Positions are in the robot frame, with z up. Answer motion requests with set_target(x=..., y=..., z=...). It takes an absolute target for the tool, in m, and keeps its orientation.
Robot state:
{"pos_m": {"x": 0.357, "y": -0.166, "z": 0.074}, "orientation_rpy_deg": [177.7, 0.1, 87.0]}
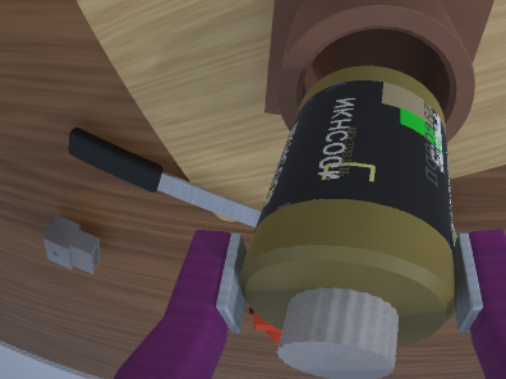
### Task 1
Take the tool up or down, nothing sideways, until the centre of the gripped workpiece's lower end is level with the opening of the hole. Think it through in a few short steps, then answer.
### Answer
Now at {"x": 0.357, "y": -0.166, "z": 0.074}
Move by {"x": 0.000, "y": 0.000, "z": -0.012}
x: 0.357 + 0.000 = 0.357
y: -0.166 + 0.000 = -0.166
z: 0.074 - 0.012 = 0.062
Answer: set_target(x=0.357, y=-0.166, z=0.062)
